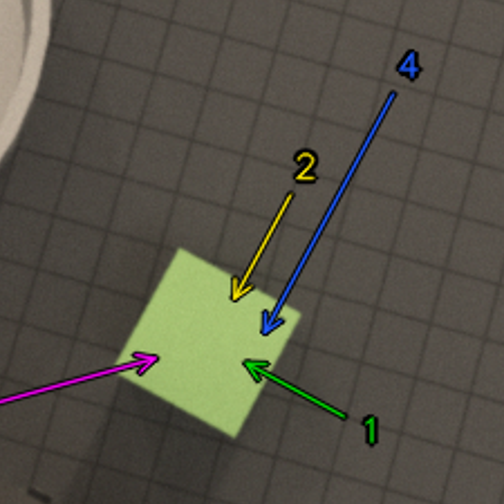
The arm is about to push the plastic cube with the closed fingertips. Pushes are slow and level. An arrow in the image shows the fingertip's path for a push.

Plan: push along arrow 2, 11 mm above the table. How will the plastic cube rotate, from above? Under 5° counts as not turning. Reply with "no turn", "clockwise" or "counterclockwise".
no turn

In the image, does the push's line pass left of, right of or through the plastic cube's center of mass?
Through it

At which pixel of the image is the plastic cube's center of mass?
(209, 342)

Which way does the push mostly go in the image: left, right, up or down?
down
